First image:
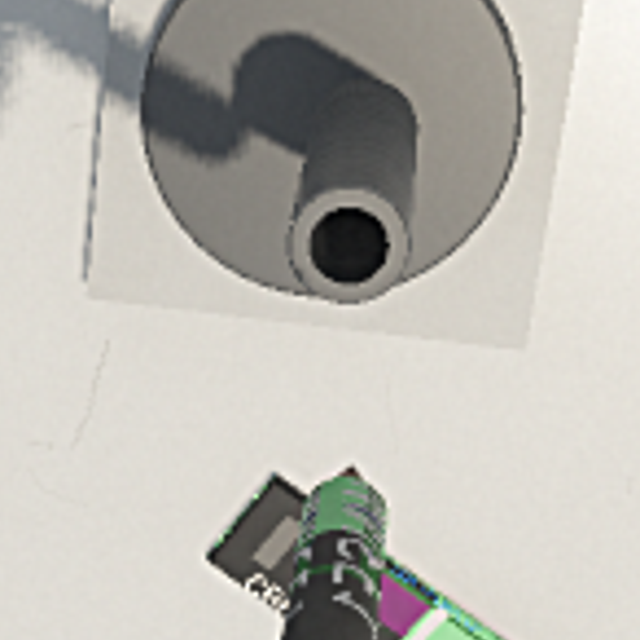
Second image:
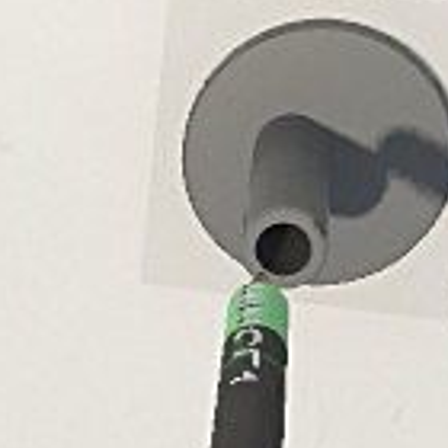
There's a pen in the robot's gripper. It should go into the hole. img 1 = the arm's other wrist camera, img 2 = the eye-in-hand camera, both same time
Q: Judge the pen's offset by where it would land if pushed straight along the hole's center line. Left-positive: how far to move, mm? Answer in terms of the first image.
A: 3 mm
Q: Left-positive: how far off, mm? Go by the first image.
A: -3 mm
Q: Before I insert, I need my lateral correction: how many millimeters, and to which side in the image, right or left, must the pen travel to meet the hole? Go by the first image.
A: 3 mm, left
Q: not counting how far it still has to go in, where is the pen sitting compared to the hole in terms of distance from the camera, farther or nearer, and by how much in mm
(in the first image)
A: farther, 10 mm
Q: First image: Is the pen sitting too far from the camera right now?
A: Yes
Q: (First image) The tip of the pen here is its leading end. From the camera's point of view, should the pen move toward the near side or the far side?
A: Toward the near side.
